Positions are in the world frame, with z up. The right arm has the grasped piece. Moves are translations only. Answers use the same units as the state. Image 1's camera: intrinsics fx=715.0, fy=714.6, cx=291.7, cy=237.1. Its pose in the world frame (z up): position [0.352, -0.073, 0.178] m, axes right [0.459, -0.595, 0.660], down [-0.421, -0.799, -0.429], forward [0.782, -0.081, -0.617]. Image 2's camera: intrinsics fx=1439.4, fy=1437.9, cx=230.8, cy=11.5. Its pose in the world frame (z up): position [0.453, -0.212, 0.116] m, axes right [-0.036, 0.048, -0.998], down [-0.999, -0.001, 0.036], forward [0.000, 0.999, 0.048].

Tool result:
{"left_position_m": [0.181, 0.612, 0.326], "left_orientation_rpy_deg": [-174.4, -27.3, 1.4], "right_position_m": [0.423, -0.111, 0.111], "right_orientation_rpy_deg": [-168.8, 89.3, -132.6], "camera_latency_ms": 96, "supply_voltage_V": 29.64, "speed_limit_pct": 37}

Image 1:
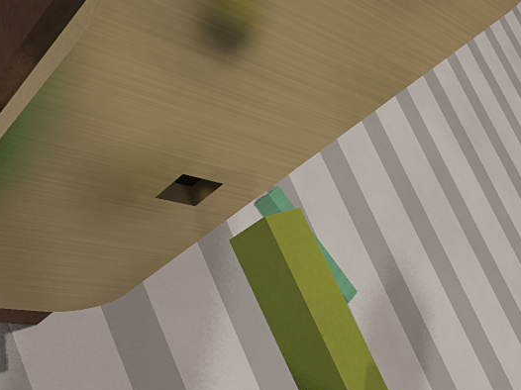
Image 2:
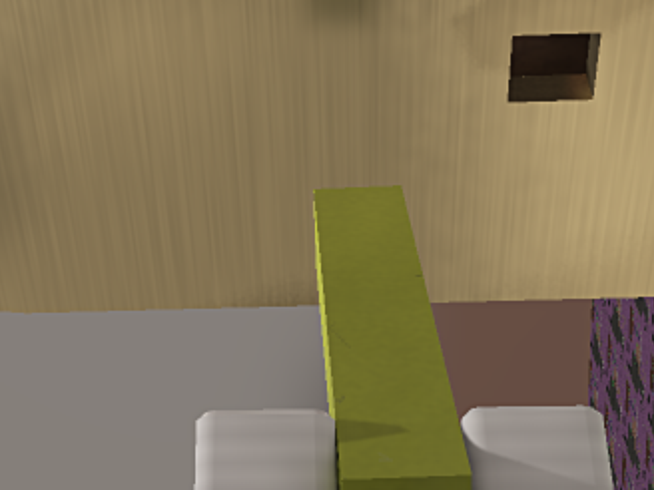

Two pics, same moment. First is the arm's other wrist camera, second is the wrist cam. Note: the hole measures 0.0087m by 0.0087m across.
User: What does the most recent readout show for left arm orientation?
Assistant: [-174.4, -27.3, 1.4]

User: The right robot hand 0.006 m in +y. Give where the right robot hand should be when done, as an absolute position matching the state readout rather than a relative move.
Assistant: [0.423, -0.105, 0.111]
